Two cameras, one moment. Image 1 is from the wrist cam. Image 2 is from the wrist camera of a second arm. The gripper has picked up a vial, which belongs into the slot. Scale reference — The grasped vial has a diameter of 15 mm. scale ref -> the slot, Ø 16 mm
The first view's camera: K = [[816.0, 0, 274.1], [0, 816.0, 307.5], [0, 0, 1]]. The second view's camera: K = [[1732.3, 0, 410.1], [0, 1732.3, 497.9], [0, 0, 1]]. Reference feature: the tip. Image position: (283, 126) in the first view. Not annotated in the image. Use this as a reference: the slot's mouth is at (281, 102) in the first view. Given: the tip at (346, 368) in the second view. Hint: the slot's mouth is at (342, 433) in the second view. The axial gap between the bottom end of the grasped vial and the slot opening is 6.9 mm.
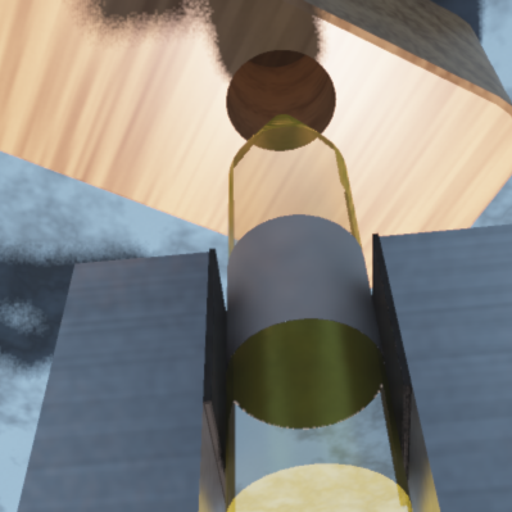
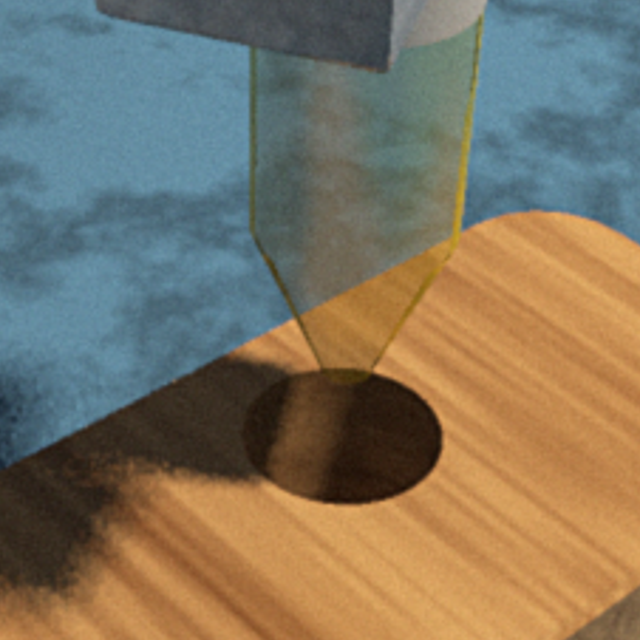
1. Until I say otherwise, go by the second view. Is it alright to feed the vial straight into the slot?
Yes. It's lined up and straight, so push it straight in.
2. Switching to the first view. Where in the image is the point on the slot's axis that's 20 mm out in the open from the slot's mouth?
(287, 178)
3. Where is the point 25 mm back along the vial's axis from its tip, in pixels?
(292, 234)
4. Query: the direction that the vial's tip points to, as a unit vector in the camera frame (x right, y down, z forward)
[-0.04, -0.66, 0.75]
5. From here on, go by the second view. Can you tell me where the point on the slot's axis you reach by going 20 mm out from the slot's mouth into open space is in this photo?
(354, 227)
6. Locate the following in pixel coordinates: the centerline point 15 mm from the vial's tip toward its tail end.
(355, 205)
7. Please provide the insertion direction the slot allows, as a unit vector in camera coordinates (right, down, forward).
[-0.07, 0.71, 0.70]
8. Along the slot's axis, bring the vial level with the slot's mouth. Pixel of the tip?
(342, 433)
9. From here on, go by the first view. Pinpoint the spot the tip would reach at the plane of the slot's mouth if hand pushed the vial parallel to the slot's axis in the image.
(281, 102)
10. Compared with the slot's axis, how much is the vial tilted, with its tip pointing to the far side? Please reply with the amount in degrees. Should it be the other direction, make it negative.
0.0
